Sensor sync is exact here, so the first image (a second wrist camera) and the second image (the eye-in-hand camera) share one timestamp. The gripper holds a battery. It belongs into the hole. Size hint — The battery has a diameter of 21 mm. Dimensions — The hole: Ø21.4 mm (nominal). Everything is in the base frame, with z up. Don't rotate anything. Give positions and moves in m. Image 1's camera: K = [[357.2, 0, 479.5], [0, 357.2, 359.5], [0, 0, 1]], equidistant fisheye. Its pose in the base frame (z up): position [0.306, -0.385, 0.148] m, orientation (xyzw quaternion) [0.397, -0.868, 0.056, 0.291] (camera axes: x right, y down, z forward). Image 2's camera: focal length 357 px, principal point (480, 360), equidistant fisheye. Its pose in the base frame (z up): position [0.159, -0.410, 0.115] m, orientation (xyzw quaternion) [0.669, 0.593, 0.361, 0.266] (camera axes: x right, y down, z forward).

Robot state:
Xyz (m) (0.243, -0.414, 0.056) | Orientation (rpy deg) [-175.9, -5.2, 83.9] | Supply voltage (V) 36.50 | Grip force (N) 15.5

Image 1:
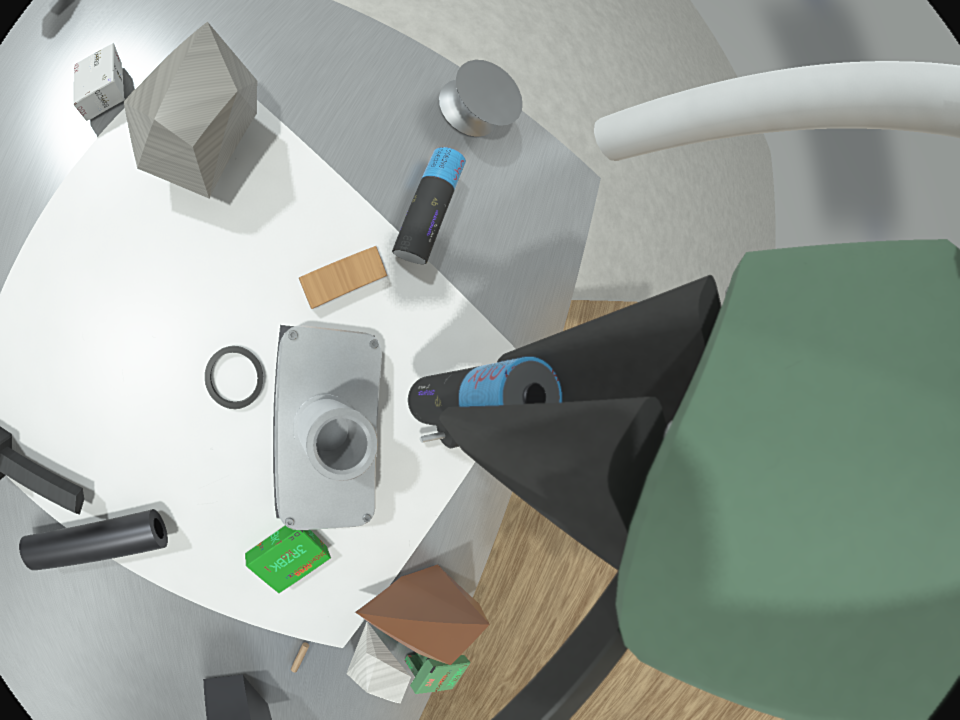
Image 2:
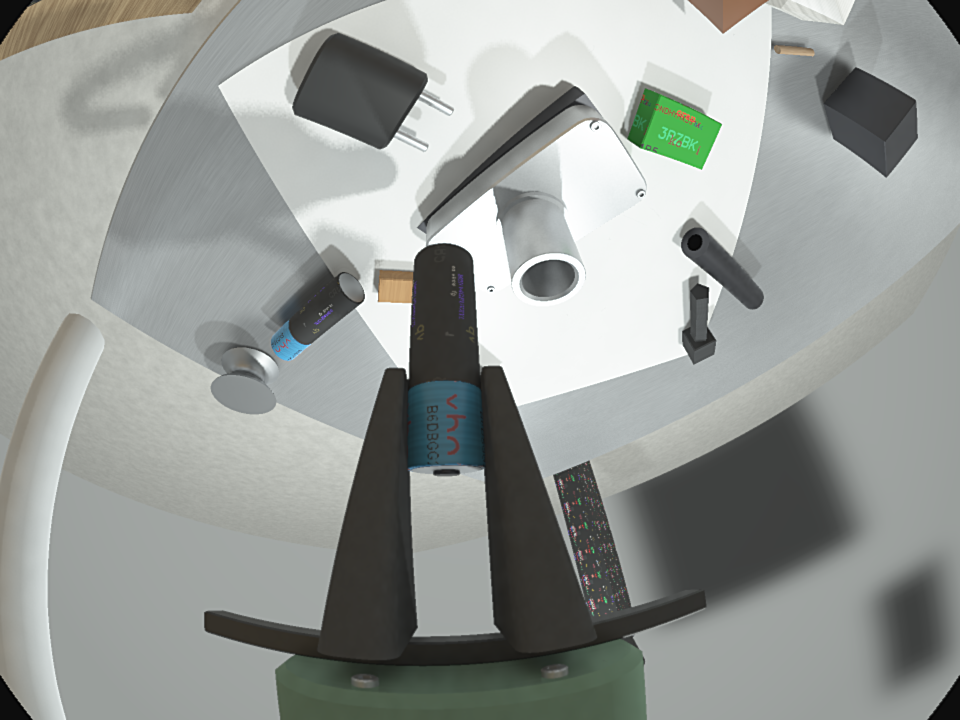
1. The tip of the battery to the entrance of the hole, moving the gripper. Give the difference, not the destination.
(0.015, 0.039, 0.001)
